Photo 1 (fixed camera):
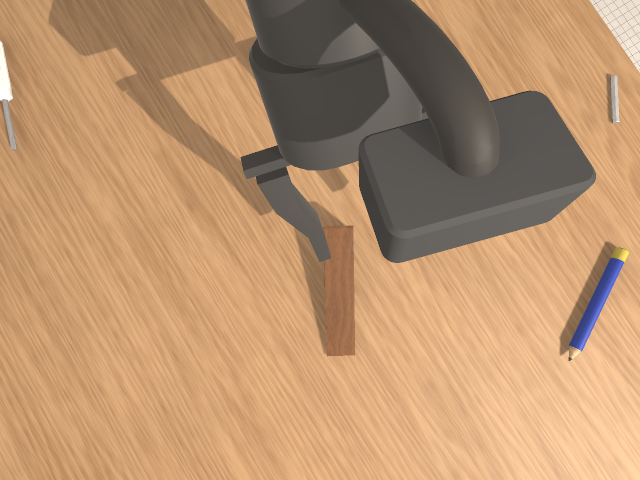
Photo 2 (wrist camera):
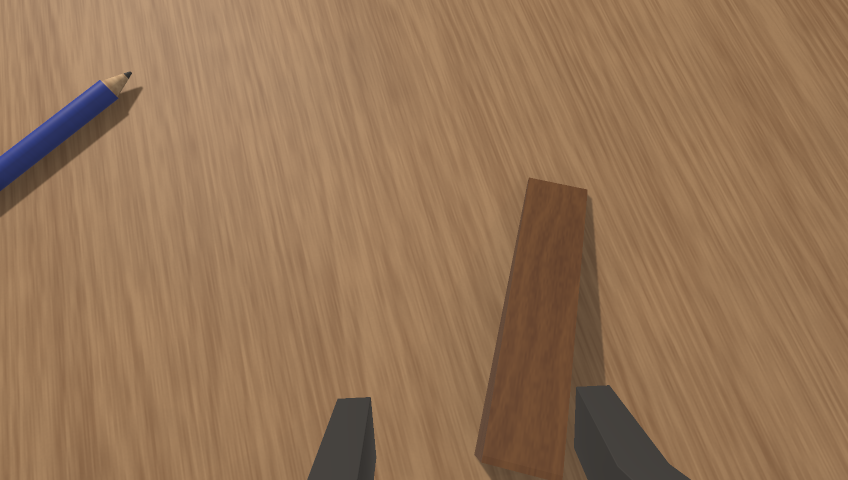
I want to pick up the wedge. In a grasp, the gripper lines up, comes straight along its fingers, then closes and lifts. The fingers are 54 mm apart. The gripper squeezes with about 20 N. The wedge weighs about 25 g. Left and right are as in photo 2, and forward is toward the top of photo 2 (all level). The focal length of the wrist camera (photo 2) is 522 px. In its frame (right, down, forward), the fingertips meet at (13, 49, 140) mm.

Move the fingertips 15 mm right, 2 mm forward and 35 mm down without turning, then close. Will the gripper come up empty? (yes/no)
no
